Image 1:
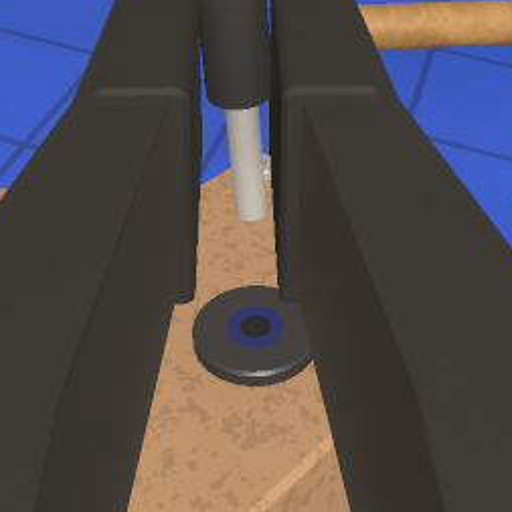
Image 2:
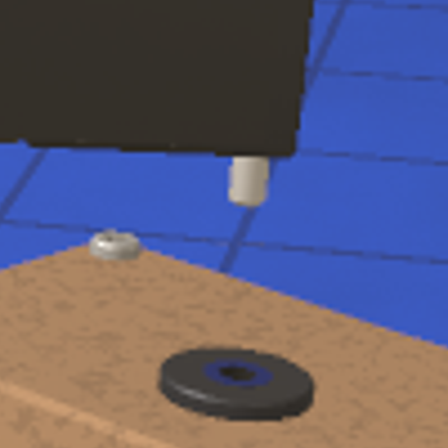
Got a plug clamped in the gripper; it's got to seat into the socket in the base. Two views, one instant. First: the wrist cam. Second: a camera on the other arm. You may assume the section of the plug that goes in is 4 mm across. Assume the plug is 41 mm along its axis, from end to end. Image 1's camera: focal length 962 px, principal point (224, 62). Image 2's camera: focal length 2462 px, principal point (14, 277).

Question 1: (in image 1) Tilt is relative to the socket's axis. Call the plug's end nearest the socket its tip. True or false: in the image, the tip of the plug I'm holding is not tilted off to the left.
True

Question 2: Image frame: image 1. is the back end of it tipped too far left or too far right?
left

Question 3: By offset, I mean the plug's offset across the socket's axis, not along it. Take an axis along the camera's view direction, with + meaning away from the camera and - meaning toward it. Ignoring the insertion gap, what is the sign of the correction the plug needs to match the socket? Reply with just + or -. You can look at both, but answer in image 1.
+

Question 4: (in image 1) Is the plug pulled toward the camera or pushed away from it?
pulled

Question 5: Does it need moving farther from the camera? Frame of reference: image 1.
Yes.
